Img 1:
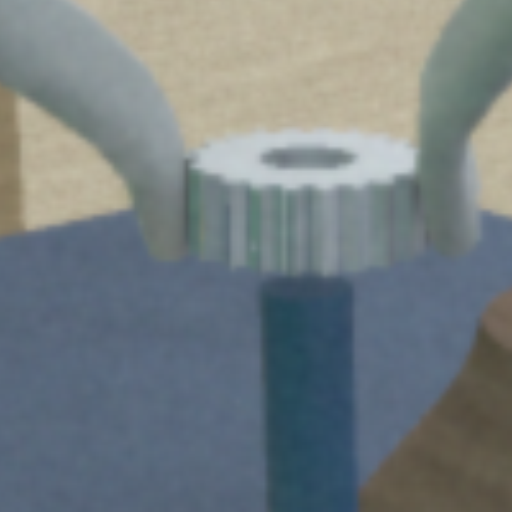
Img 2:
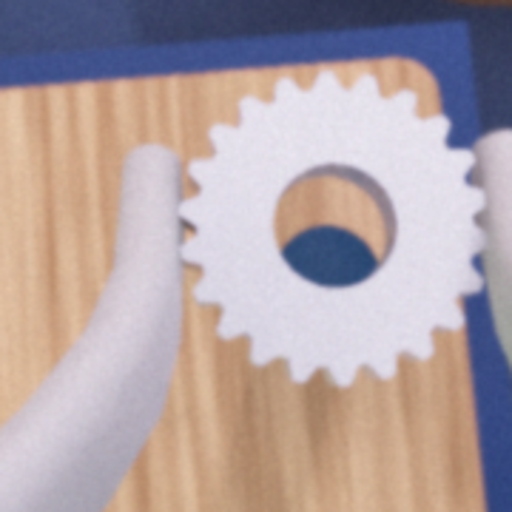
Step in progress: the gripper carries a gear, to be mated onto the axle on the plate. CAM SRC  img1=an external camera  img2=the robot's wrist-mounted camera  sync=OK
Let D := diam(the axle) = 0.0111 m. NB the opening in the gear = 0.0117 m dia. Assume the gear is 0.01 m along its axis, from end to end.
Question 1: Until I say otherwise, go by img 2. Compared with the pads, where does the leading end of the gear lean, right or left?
left
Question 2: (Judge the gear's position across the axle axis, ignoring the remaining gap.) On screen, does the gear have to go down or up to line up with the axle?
Down
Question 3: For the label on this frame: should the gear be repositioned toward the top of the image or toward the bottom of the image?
Bottom
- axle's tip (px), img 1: (305, 286)
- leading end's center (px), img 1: (308, 242)
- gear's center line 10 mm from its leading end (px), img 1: (307, 160)
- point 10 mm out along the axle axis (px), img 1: (302, 204)
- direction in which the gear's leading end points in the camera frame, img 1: [-0.03, 0.95, 0.30]
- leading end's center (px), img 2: (326, 235)
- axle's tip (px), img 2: (327, 279)
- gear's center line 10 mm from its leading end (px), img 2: (334, 225)
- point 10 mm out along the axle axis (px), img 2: (332, 272)
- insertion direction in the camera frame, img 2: [0.04, 0.22, 0.97]
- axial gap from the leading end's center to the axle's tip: 4 mm
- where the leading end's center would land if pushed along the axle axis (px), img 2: (324, 239)
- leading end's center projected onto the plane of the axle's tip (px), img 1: (309, 276)
